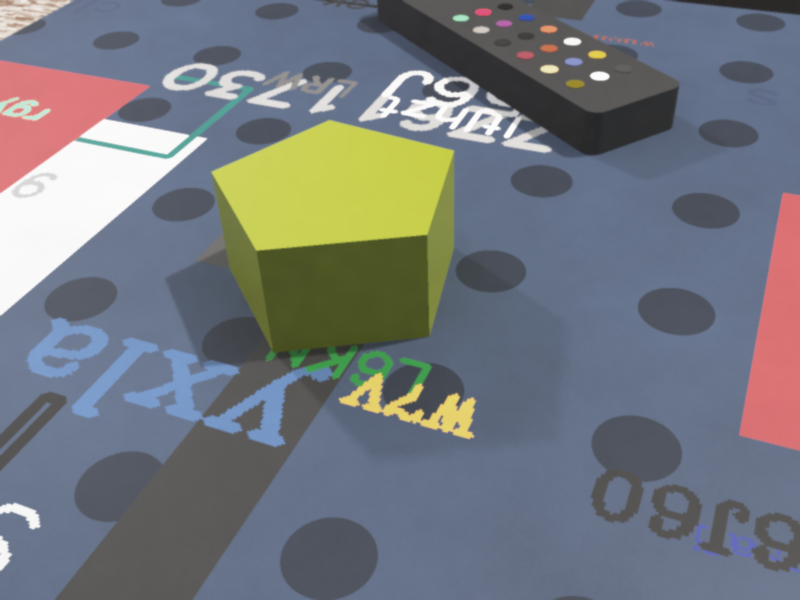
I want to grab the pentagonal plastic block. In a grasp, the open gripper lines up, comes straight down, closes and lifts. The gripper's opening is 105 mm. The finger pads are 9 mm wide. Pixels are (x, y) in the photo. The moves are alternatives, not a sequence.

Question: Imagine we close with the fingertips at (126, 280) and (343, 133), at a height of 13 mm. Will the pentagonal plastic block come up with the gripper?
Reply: No

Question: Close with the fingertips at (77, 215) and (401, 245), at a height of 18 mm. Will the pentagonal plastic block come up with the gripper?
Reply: No.

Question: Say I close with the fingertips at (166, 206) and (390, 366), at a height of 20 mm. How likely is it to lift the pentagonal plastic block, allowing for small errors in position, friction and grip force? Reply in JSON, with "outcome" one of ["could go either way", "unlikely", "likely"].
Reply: {"outcome": "unlikely"}

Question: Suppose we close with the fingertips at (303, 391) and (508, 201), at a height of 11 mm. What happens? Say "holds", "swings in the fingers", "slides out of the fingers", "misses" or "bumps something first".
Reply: slides out of the fingers

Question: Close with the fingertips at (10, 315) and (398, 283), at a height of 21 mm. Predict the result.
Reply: A finger hits the pentagonal plastic block on the way in.
